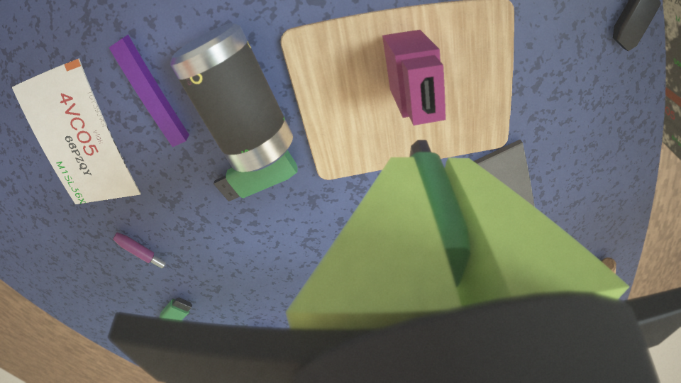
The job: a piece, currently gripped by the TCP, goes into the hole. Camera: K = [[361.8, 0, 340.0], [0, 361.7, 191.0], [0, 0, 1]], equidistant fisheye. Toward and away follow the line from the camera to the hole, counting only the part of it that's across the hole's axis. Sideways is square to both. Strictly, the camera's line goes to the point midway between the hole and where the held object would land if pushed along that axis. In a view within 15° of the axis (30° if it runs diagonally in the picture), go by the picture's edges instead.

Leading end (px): (416, 159)
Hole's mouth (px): (428, 96)
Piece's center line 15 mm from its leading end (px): (425, 190)
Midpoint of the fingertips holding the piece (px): (425, 182)
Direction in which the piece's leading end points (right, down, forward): [0.00, -0.61, 0.79]
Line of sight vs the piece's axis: 34.5 degrees
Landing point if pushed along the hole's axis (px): (399, 118)
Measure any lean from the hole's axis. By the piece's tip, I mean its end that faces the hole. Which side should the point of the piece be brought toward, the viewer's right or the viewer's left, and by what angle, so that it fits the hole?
The viewer's left, 2.1°
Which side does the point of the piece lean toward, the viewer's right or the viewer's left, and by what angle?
The viewer's right, 2.1°
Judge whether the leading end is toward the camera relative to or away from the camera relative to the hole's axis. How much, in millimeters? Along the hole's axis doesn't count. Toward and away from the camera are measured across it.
Away, 2.9 mm
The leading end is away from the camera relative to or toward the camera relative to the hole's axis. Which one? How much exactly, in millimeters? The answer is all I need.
Away, 2.9 mm
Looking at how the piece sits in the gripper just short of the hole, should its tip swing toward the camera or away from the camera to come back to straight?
Its tip should swing 4.3° toward the camera.
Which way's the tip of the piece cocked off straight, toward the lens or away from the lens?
Away
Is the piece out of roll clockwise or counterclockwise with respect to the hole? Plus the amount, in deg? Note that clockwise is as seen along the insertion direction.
Clockwise, 10.9 degrees
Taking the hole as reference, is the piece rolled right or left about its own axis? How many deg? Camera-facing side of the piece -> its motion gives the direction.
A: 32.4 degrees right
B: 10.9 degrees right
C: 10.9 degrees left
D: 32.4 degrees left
B
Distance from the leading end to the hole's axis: 13.0 mm
